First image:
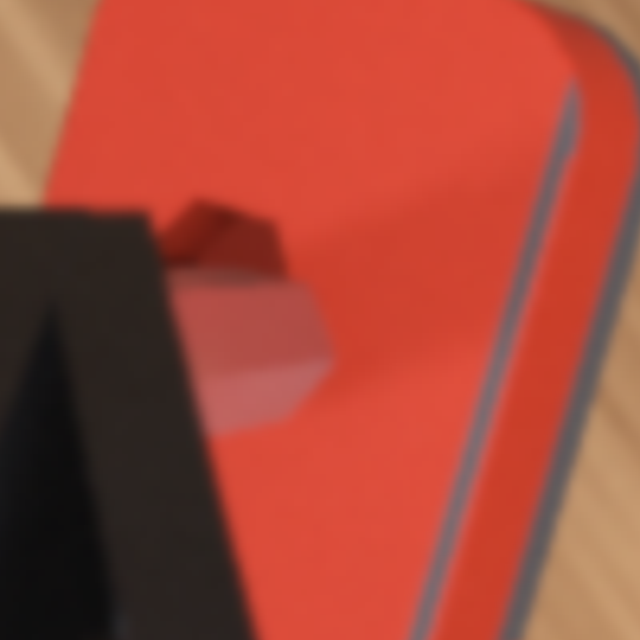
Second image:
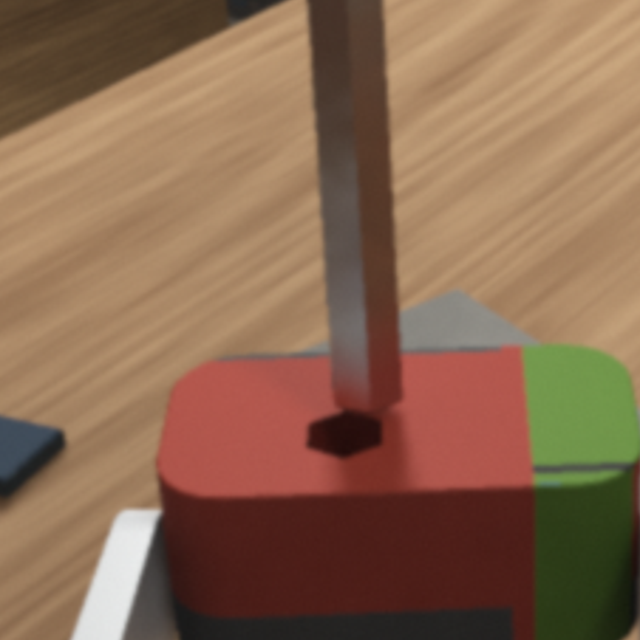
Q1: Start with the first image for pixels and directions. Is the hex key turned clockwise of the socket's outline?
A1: No.

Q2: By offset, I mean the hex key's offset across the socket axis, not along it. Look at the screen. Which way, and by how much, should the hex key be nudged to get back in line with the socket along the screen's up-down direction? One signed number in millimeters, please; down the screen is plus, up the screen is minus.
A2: -2.4 mm

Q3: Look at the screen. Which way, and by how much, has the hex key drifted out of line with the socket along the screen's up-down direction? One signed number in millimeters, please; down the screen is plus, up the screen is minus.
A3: +2.4 mm

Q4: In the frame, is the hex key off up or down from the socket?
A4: down

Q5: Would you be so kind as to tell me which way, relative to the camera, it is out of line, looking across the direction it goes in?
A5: Toward the camera

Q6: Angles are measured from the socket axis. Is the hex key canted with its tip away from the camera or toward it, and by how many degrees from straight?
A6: Tip away from the camera, 6°

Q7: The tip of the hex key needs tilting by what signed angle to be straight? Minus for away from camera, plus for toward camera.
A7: +6°
